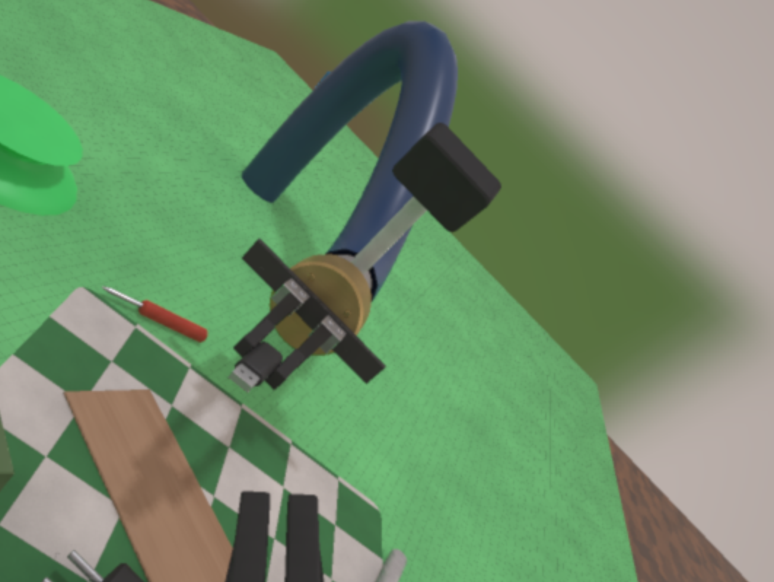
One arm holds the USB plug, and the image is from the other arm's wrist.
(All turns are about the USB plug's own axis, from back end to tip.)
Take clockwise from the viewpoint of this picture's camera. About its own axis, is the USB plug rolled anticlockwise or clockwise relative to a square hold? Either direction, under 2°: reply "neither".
Anticlockwise
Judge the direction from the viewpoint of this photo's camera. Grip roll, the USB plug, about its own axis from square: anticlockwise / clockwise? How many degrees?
Anticlockwise, 7.7°
